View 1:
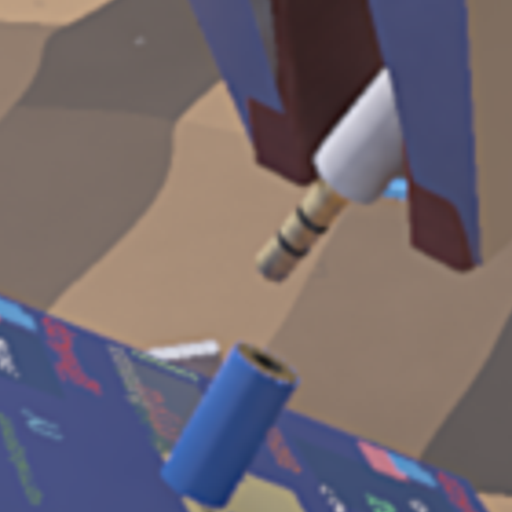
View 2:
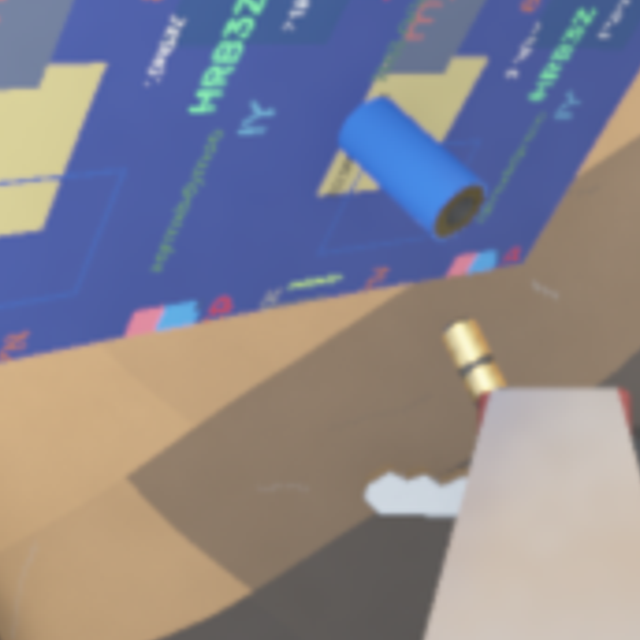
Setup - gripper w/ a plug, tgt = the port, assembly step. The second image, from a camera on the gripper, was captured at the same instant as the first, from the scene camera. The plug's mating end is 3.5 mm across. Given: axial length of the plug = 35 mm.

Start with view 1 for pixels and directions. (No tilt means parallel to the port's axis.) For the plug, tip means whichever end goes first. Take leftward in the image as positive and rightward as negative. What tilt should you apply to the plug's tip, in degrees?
-8.0°
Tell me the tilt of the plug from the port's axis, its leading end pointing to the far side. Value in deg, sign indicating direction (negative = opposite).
20.1
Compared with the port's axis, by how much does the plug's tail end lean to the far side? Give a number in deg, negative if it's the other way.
-20.1
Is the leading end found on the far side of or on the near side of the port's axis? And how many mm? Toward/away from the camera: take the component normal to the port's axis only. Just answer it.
8.0 mm to the near side
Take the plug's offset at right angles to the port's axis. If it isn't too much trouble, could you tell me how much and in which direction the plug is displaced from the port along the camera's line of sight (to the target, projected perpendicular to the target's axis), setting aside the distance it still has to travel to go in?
8.0 mm toward the camera
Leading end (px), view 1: [268, 272]
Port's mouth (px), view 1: [267, 363]
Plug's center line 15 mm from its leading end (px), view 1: [354, 168]
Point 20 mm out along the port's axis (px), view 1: [367, 193]
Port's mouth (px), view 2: [459, 210]
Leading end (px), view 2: [456, 324]
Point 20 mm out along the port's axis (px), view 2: [595, 338]
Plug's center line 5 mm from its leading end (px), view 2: [478, 370]
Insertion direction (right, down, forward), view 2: [-0.67, -0.68, 0.29]
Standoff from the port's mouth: 10.2 mm
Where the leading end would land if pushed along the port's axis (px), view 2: [389, 258]
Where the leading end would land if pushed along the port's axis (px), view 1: [216, 361]
